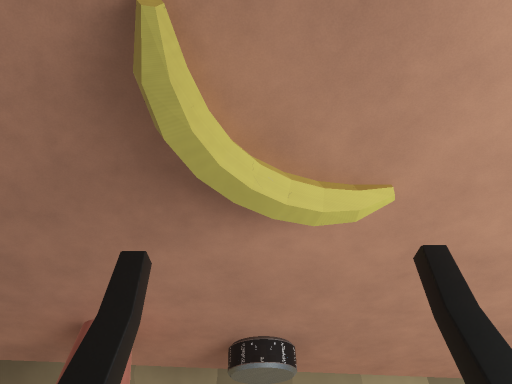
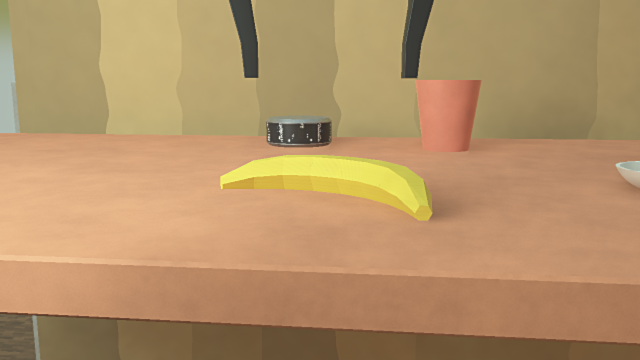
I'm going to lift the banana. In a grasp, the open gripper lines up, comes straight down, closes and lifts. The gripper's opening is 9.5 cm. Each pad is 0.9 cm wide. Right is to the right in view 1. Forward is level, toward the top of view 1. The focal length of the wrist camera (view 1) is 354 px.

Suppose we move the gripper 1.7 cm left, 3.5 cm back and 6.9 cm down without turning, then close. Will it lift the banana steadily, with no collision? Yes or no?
No

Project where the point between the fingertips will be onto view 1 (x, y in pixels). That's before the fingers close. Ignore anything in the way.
[241, 181]
